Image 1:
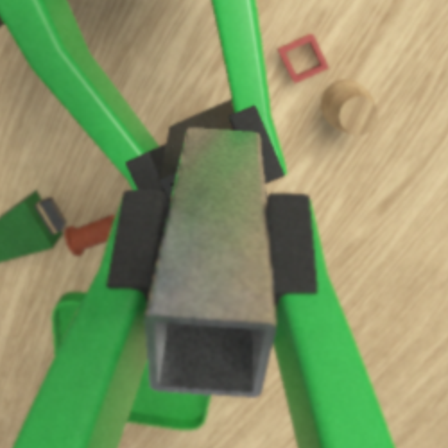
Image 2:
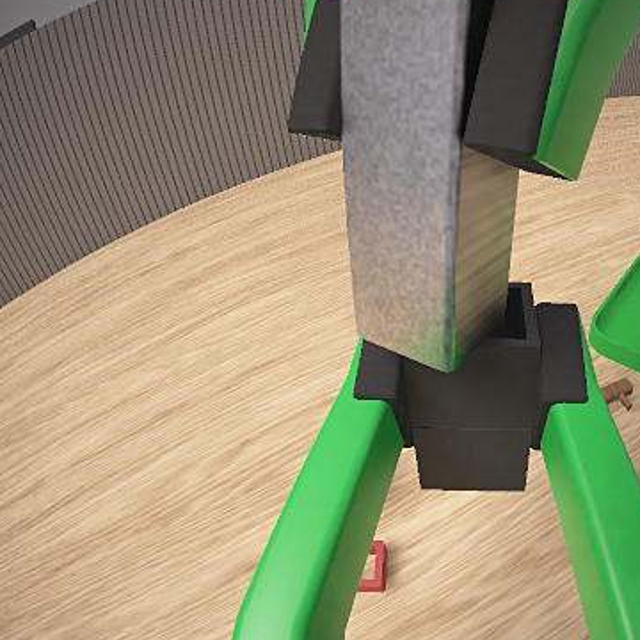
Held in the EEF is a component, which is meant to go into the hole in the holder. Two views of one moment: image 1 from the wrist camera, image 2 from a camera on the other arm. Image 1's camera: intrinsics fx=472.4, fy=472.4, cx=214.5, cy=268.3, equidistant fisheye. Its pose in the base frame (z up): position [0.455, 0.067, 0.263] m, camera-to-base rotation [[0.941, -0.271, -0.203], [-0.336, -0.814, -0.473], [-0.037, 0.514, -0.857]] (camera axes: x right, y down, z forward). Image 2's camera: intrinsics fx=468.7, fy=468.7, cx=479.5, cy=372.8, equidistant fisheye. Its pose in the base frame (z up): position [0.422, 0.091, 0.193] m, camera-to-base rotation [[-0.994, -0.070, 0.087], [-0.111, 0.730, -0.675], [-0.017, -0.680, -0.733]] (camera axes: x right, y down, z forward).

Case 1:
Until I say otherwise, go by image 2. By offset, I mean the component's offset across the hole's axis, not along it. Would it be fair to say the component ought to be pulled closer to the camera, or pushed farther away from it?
pushed
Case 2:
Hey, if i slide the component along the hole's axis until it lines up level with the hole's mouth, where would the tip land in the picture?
(433, 343)
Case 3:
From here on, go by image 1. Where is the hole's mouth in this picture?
(216, 197)
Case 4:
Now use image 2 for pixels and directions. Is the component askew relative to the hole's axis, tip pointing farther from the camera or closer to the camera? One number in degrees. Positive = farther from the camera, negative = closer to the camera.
0.7
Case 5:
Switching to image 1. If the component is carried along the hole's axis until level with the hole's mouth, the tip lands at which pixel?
(220, 156)
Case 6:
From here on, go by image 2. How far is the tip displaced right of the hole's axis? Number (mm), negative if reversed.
-8
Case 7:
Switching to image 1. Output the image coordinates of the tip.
(221, 162)
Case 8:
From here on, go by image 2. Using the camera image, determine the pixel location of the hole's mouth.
(472, 309)
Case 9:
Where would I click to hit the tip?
(432, 325)
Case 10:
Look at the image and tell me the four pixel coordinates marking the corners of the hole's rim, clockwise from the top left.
(428, 286), (521, 287), (526, 339), (415, 337)
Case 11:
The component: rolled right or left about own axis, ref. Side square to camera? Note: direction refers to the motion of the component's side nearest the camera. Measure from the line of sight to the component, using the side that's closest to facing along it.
Left
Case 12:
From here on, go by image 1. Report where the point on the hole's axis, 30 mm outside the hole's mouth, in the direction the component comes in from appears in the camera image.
(218, 259)
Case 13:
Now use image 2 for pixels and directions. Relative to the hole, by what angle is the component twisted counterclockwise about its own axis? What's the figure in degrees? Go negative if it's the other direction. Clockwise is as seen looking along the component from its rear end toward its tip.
-28.1
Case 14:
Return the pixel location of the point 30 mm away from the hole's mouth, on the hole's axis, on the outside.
(471, 164)
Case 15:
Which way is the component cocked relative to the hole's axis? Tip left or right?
Left
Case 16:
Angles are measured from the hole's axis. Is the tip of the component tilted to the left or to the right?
The tip is tilted to the left.
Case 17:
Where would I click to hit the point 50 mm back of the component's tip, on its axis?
(439, 26)
